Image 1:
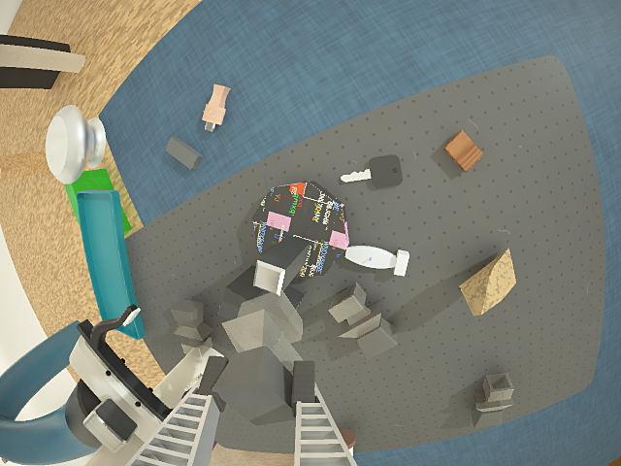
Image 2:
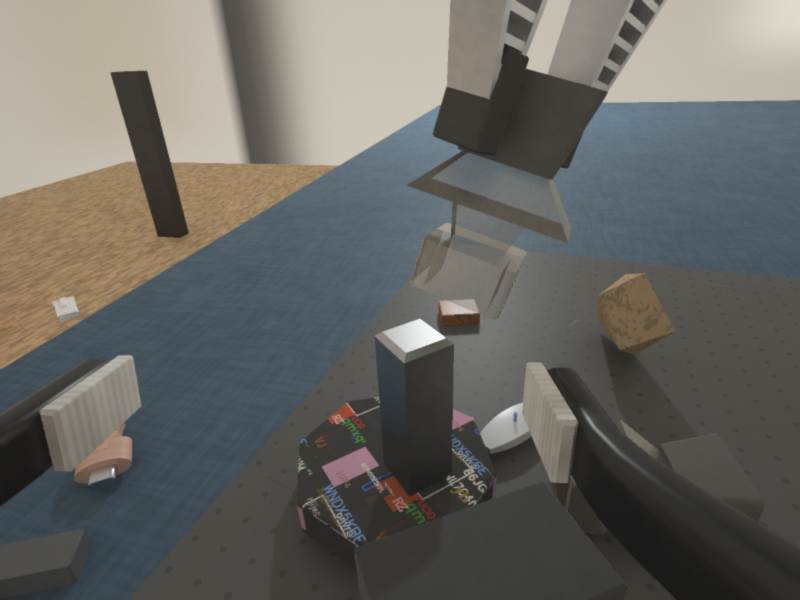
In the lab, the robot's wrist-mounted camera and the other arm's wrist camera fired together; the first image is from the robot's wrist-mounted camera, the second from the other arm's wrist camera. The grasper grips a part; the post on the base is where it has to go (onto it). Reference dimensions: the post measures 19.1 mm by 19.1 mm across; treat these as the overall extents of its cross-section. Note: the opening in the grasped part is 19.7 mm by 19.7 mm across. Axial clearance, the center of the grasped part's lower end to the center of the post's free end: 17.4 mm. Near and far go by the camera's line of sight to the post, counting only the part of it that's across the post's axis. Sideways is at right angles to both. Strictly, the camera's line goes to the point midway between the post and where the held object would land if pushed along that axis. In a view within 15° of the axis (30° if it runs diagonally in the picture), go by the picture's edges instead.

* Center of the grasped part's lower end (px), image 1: (272, 312)
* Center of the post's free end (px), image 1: (267, 279)
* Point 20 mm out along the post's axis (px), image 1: (253, 293)
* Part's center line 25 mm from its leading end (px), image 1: (266, 344)
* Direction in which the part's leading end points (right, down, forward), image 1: [0.00, -0.43, 0.90]
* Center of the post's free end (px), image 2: (413, 334)
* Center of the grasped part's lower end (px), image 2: (462, 289)
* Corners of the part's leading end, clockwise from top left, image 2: (407, 285), (434, 262), (510, 292), (496, 321)
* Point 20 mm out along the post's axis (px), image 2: (411, 280)
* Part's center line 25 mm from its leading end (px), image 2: (490, 212)
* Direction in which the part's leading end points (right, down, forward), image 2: [-0.27, 0.87, 0.40]
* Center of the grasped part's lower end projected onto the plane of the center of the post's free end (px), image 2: (461, 336)
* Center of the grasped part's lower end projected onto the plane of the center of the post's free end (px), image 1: (282, 299)

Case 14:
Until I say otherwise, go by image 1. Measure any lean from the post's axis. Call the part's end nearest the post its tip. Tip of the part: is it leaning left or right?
Left.

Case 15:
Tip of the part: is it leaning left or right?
Left.

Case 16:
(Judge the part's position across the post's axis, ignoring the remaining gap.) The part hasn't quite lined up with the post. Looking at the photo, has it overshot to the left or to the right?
It has overshot to the right.

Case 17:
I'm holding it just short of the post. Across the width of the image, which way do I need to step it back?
To the left.

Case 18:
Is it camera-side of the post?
No.

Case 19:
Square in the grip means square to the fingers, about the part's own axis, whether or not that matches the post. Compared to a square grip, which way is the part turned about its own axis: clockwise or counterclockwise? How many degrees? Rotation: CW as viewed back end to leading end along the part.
Counterclockwise, 25°

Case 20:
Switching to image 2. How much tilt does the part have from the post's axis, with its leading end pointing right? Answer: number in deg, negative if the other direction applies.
-17
